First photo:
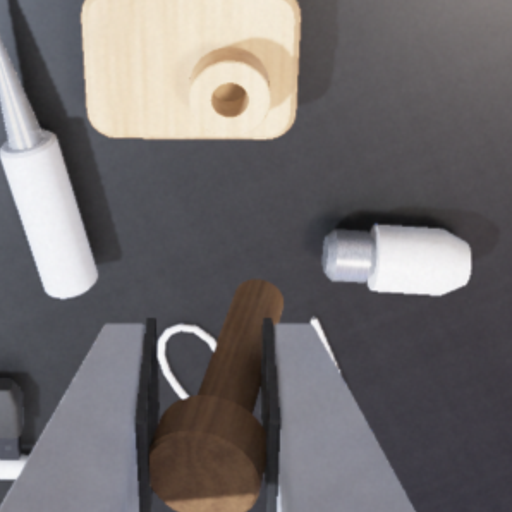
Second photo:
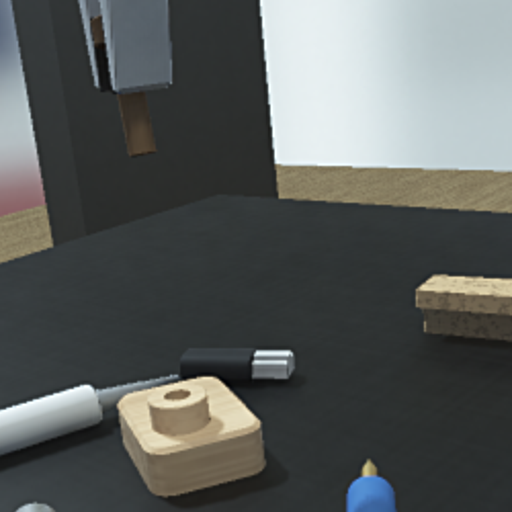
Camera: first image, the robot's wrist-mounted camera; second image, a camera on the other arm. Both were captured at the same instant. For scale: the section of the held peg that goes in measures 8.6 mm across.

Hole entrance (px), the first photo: (229, 100)
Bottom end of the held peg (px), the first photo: (258, 300)
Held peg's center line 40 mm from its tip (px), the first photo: (203, 469)
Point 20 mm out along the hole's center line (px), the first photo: (230, 135)
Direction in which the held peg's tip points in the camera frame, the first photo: [0.22, -0.46, 0.86]
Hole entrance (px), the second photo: (177, 395)
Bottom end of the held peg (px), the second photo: (142, 154)
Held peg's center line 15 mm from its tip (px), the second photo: (133, 105)
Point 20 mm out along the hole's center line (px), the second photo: (169, 339)
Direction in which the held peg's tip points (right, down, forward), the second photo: [0.18, 0.98, 0.09]
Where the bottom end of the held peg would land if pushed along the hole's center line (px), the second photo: (176, 400)
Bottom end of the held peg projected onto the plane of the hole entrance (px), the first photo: (246, 105)
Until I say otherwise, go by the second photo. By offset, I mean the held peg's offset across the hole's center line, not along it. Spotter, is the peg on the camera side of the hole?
Yes
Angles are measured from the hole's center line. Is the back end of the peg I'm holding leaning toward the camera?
No.
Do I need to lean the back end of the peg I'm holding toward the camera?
Yes.
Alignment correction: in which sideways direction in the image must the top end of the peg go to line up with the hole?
Right
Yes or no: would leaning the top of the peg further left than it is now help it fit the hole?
no
